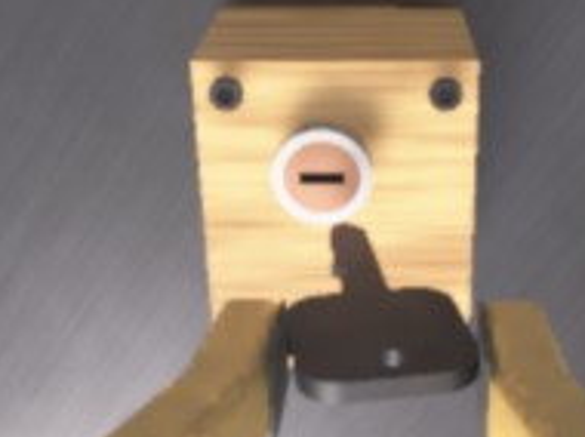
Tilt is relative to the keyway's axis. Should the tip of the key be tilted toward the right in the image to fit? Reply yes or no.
yes
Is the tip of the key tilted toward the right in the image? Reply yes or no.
no
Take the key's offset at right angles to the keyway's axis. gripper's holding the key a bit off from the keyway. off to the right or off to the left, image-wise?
to the right
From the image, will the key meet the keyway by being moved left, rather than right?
Yes
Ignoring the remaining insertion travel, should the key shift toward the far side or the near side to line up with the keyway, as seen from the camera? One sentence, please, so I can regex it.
It should shift toward the near side.
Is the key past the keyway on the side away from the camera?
Yes
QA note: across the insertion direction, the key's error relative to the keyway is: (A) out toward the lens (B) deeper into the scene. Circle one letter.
B
